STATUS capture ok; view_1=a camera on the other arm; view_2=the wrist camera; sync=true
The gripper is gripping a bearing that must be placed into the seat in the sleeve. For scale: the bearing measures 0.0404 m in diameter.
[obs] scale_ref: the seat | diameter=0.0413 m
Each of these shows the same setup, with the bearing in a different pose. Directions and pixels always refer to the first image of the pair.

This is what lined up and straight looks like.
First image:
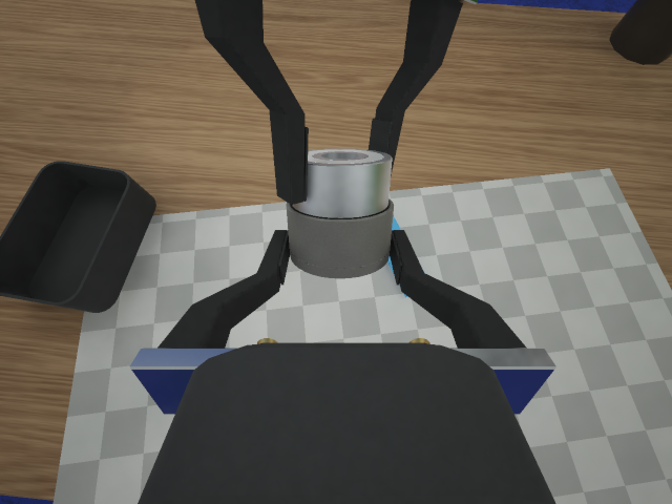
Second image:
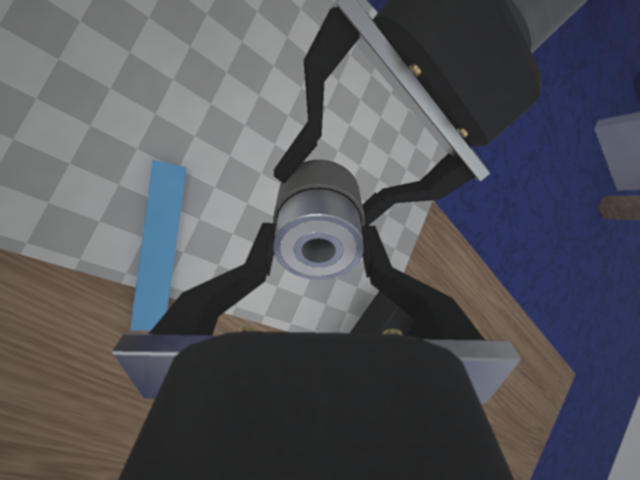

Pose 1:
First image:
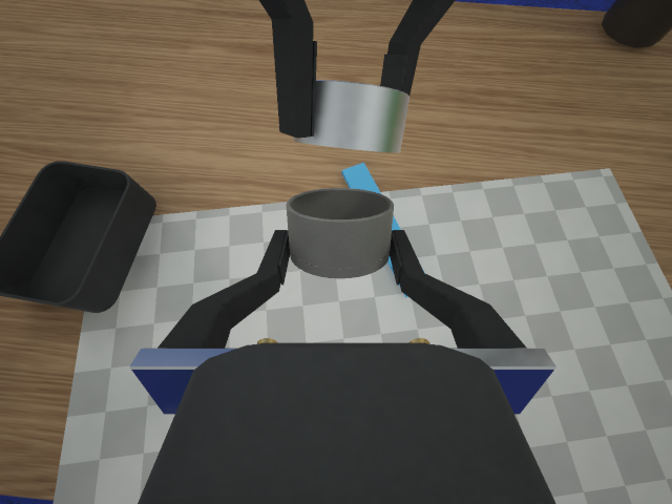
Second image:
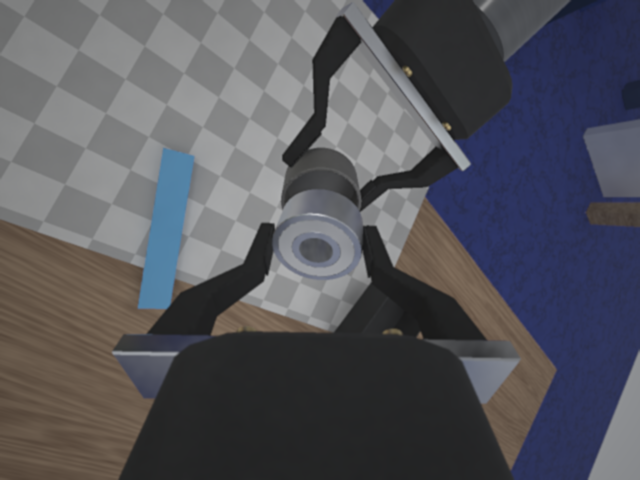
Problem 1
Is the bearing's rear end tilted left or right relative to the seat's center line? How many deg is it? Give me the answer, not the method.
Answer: Right, 6 degrees
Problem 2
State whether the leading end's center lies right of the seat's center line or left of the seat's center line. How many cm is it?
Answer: Right, 0.24 cm
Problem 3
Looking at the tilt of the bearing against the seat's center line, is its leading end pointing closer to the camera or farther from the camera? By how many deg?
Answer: Closer, 6 degrees
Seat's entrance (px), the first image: (339, 201)
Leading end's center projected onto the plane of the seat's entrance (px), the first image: (345, 203)
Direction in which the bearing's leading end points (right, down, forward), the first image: [-0.10, 0.92, 0.37]
